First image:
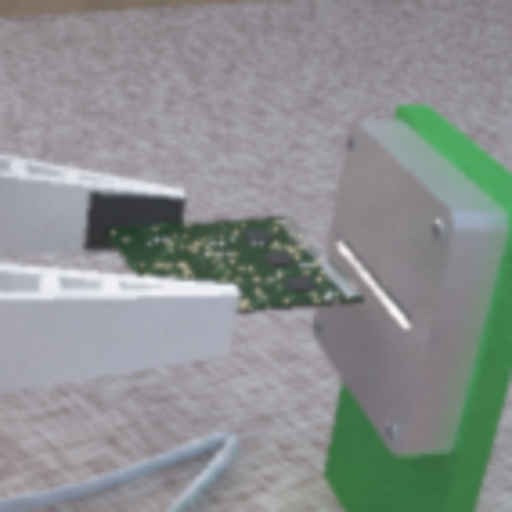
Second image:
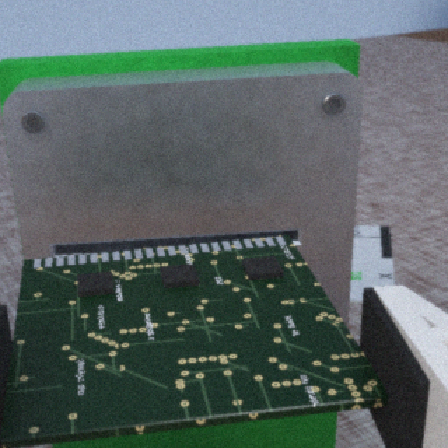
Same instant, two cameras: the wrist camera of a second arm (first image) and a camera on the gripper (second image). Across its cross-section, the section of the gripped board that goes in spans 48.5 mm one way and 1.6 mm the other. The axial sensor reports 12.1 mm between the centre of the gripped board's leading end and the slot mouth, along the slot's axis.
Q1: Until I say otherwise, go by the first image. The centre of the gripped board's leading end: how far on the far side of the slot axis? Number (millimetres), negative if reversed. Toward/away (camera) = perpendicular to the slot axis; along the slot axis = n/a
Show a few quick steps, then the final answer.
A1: The first image: leading end at (323, 256), slot at (370, 277)
The second image: leading end at (158, 250), slot at (176, 244)
Let g be the gap along the axis, d the offset away from the first image's camera, and s the offset downward in the first image
s ≈ -5.1 mm
In the first image it looks 11.7 mm out along the axis: 0.92 g + 0.4 d = 11.7
In the second image it looks -3.5 mm across the axis (right is positive): -0.93 d + 0.36 s = -3.5
Solving: g = 11.9 mm, d = 1.8 mm
Answer: 1.8
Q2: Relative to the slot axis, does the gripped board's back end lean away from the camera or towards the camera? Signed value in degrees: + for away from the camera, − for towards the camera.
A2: -3
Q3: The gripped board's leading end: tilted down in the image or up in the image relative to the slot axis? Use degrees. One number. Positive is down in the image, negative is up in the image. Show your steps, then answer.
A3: Leading end at (323, 256)
50 mm back along its center line: (131, 271)
If it were straight, that would be at (128, 256)
The difference has a component of 15.6 px down in the image
At about 4.2 px/mm, that's 15.6 / 4.2 = 3.7 mm
Its back end leans asin(3.7 / 50) = 4° that way, so its leading end points up in the image
Answer: -4
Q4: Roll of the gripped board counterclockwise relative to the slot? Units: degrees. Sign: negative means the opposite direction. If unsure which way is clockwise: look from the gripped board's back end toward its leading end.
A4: 0
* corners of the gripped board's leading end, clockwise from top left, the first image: (288, 216), (364, 295), (363, 301), (287, 222)
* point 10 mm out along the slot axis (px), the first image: (333, 277)
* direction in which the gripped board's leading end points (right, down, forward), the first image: [0.95, -0.11, 0.30]
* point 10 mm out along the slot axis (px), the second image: (179, 264)
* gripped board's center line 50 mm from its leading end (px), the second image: (200, 423)
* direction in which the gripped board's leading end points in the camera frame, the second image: [-0.12, -0.48, 0.87]
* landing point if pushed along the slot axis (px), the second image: (156, 227)
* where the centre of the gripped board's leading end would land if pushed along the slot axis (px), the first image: (368, 256)
